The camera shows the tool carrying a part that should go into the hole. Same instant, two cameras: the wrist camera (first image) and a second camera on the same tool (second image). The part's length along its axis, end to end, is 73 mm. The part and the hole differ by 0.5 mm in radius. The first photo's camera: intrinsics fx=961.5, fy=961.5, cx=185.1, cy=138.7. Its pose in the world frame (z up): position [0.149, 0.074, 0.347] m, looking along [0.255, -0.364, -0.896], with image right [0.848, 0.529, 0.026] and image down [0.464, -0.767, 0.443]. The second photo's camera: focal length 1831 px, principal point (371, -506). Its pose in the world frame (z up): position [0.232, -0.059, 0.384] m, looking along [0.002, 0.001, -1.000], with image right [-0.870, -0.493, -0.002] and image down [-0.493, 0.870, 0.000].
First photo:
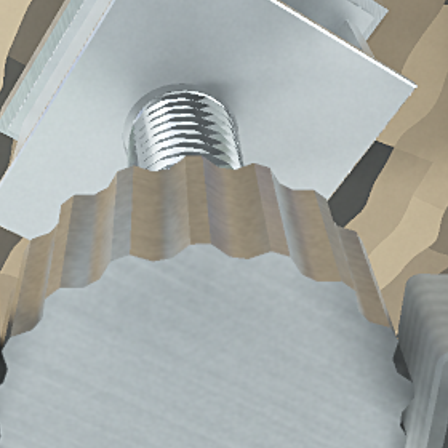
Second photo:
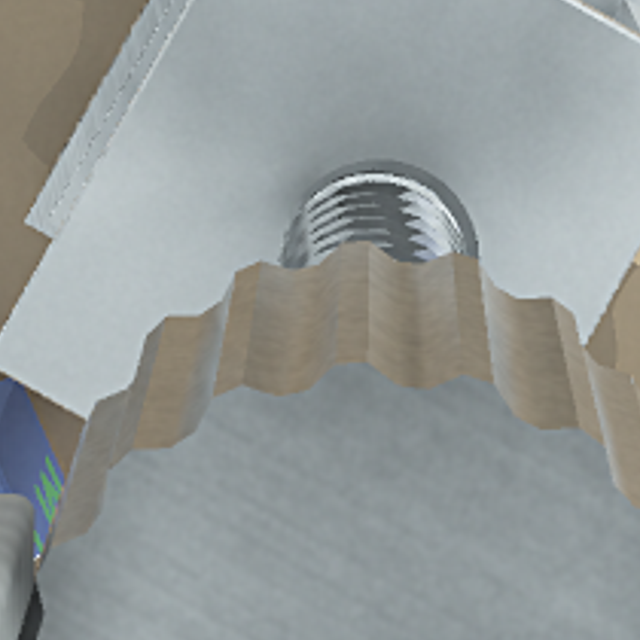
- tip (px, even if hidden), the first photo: (183, 137)
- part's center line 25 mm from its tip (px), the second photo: (373, 375)
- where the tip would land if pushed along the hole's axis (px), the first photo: (183, 136)
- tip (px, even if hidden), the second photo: (374, 261)
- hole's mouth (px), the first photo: (180, 137)
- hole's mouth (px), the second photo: (379, 259)
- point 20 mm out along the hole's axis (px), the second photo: (379, 348)
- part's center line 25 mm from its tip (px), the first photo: (187, 207)
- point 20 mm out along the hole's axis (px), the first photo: (183, 191)
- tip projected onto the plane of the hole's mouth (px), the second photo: (374, 260)
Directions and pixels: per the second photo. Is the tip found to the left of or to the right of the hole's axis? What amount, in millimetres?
left, 0.5 mm
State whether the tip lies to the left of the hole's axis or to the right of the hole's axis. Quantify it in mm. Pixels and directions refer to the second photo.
left, 0.5 mm
